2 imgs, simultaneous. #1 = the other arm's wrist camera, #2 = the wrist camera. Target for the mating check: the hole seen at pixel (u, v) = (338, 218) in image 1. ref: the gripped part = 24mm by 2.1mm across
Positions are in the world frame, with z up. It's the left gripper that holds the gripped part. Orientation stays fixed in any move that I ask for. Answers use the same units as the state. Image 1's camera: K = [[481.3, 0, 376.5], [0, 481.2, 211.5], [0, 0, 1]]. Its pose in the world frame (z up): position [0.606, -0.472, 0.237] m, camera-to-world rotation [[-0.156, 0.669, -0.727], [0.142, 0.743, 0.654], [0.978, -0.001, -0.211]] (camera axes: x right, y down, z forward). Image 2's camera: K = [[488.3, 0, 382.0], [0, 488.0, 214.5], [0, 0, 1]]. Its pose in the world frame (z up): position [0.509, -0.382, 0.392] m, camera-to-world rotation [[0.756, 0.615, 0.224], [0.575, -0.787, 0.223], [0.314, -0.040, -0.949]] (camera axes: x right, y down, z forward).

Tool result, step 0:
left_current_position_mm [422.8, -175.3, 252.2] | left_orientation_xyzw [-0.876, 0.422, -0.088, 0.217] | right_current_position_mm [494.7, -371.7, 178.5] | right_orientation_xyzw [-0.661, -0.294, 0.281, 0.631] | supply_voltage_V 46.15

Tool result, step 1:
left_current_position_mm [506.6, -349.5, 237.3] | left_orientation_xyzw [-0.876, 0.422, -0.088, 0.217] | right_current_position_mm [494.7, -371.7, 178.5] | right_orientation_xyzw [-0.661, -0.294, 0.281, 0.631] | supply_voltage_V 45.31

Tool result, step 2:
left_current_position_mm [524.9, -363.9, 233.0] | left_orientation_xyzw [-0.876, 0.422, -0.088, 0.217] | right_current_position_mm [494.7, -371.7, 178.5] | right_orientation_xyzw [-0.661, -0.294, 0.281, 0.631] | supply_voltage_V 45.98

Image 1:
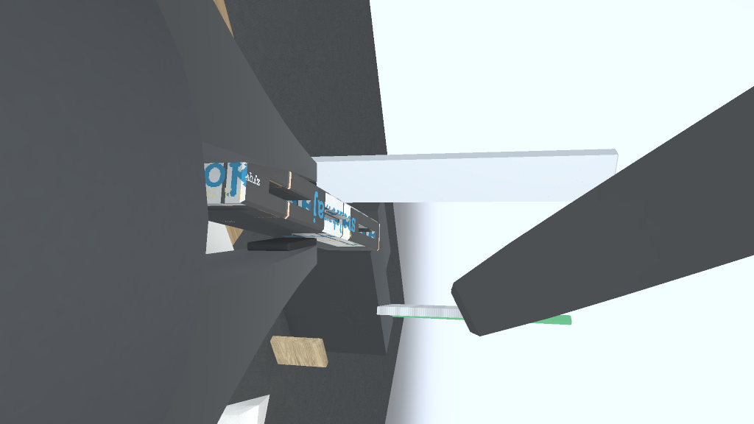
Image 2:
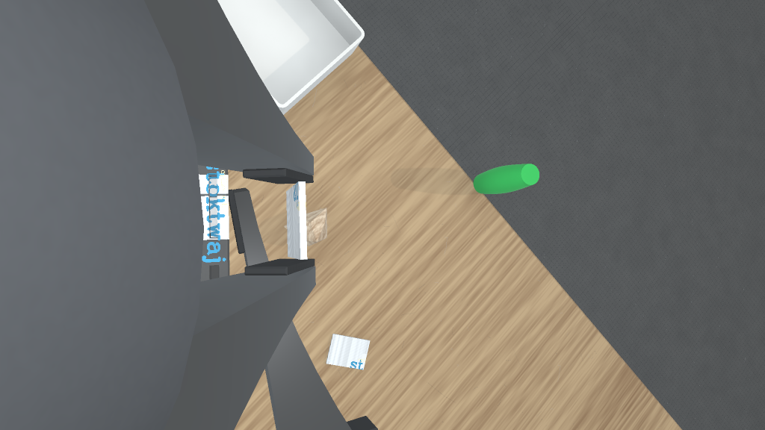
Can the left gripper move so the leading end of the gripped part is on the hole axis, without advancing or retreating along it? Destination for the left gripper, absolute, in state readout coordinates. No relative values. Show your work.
Now at [524.9, -363.9, 233.0]
Move by [-25.5, -11.2, 0.0]
x: 524.9 - 25.5 = 499.4
y: -363.9 - 11.2 = -375.1
z: 233.0 + 0.0 = 233.0
Answer: [499.4, -375.1, 233.0]
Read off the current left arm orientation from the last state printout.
[-0.876, 0.422, -0.088, 0.217]
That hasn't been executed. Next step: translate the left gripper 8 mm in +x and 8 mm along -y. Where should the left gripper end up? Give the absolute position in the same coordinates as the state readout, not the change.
[532.9, -371.9, 233.0]
